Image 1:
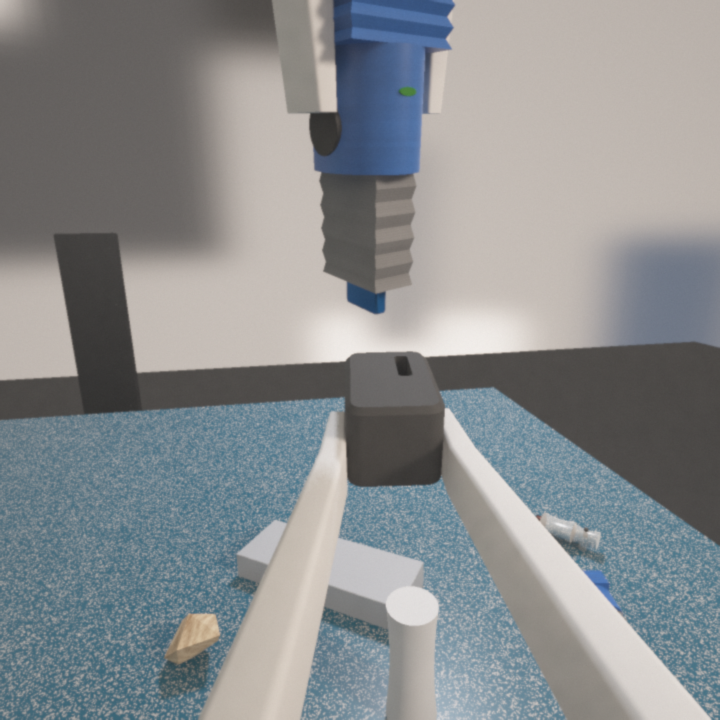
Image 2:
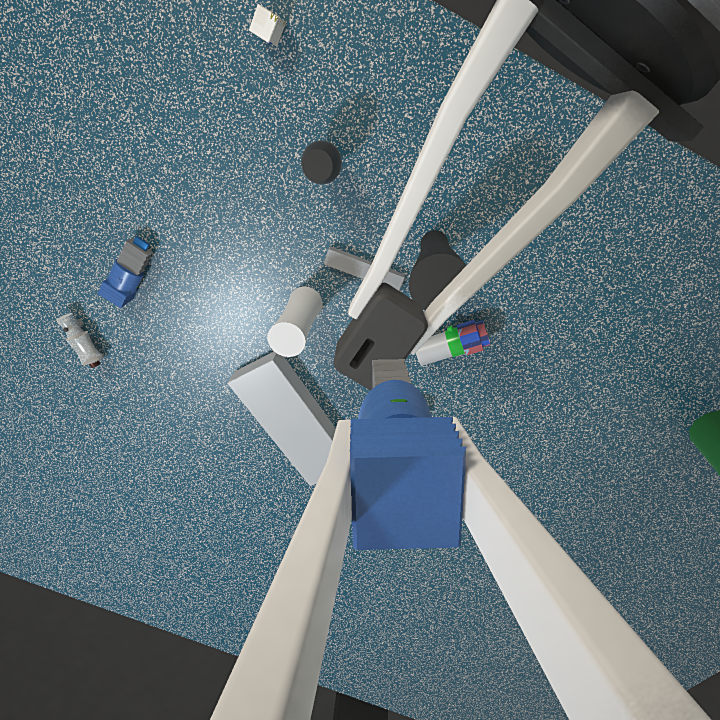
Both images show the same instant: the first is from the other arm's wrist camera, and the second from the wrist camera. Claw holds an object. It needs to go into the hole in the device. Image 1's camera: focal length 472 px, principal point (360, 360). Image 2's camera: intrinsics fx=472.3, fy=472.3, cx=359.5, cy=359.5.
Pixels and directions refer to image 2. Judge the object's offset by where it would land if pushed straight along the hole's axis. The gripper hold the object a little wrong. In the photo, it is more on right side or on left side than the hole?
Right side

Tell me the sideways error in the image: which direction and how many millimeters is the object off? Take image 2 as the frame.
Right, 9.7 mm

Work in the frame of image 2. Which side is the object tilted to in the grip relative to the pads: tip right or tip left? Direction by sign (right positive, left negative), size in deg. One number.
0

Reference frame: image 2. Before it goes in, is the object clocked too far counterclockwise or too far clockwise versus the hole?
counterclockwise

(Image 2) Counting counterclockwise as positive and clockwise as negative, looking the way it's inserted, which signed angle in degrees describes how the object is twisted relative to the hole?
34°

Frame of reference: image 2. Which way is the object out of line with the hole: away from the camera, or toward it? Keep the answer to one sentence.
It is out of line away from the camera.

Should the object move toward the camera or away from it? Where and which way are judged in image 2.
toward

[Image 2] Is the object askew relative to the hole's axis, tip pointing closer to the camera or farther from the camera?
farther

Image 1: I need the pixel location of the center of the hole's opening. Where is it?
(402, 365)

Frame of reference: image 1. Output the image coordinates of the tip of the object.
(365, 306)

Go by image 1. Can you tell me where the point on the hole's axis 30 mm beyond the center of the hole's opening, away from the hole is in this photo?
(405, 261)

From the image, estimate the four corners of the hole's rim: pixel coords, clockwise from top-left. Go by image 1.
(393, 356), (406, 355), (413, 375), (398, 376)

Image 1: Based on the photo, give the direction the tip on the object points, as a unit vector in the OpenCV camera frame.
[0.01, 0.90, 0.44]

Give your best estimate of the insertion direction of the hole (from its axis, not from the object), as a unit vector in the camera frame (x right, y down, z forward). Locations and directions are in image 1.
[0.02, 0.92, 0.38]

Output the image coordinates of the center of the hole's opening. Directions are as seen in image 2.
(361, 353)

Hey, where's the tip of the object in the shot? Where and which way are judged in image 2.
(387, 382)

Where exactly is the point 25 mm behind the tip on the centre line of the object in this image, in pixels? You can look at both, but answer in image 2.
(392, 410)

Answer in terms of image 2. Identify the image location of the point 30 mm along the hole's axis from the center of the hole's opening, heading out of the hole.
(360, 384)

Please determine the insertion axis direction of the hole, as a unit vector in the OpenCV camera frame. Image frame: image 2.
[0.02, -0.38, 0.93]

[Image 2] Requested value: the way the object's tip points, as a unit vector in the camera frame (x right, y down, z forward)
[-0.01, -0.32, 0.95]

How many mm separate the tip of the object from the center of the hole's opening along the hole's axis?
18.4 mm

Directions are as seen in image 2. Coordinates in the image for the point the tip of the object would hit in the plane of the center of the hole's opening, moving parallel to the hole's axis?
(385, 364)

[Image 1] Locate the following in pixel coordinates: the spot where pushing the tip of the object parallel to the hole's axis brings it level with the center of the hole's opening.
(366, 368)

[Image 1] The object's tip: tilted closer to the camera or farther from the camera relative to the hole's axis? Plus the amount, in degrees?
4 degrees farther

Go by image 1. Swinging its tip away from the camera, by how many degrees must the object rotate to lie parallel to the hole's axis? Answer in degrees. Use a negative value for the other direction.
-4

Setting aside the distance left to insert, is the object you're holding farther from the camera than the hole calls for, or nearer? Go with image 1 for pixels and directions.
Nearer

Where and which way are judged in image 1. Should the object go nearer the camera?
No
